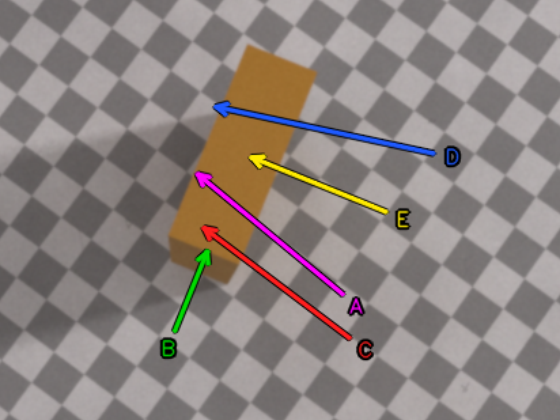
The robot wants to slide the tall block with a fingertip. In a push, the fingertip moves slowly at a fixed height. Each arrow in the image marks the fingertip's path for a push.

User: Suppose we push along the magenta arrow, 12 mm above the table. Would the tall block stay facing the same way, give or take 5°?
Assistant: No
